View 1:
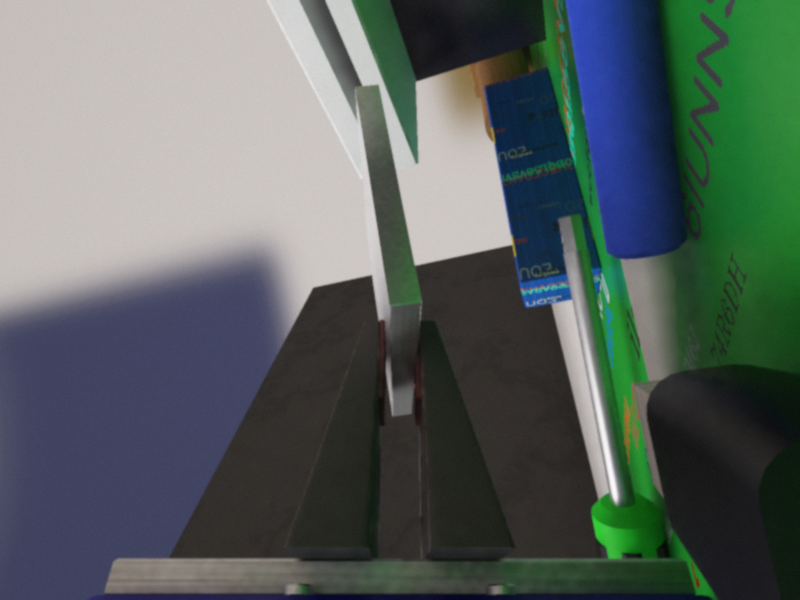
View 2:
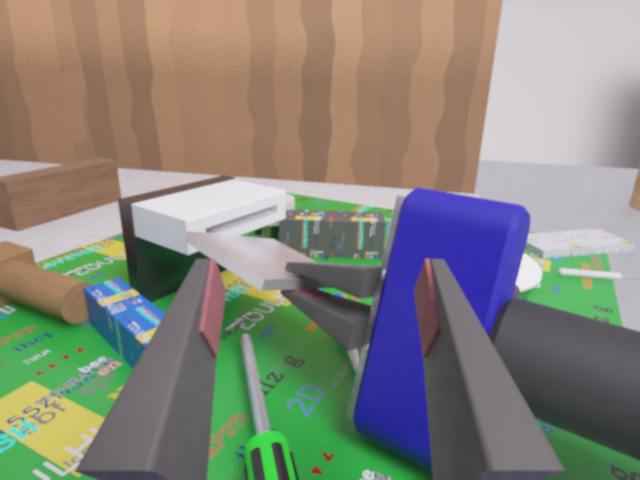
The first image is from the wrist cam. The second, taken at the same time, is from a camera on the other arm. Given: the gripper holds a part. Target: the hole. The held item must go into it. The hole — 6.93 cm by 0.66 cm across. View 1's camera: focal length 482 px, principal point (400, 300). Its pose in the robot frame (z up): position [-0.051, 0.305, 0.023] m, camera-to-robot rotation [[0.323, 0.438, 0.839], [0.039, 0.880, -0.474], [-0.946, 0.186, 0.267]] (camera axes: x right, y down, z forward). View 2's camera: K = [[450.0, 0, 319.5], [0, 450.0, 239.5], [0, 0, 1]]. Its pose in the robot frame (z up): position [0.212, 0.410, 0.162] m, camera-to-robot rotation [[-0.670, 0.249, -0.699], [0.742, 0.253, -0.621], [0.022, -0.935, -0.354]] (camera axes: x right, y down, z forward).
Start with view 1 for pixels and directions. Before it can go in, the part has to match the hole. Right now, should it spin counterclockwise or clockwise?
counterclockwise
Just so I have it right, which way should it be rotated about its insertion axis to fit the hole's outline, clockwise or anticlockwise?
Anticlockwise
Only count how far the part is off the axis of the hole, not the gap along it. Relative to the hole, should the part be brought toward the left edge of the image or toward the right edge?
It should be brought toward the left edge.
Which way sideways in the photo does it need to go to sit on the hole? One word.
left
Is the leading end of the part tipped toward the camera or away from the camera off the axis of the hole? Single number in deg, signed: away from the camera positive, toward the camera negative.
-3
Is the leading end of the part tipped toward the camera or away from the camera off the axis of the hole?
toward
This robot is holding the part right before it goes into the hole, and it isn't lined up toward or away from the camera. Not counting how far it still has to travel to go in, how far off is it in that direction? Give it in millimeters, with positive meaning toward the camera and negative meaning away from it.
-29.1 mm
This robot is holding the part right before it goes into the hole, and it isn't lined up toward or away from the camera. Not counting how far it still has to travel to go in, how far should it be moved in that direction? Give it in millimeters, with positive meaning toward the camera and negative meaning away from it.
+29.1 mm
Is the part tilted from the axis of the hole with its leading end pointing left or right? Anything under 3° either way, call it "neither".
left
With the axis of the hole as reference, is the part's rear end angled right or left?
right
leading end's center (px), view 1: (372, 183)
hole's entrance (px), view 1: (332, 45)
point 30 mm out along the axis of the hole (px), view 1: (323, 108)
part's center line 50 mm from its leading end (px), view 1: (395, 323)
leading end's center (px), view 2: (233, 240)
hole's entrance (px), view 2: (244, 219)
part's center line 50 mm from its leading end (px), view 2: (290, 273)
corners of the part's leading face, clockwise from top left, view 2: (187, 230), (273, 239), (270, 247), (184, 241)
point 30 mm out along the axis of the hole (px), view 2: (278, 228)
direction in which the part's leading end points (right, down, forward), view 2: [-0.73, -0.36, 0.58]
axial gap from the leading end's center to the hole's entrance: 22.3 mm
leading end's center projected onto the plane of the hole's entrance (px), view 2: (208, 232)
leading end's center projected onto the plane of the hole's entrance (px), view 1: (374, 138)
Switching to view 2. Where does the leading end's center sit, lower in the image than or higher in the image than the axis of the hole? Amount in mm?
lower, 14.6 mm
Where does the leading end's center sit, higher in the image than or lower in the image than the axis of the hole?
lower
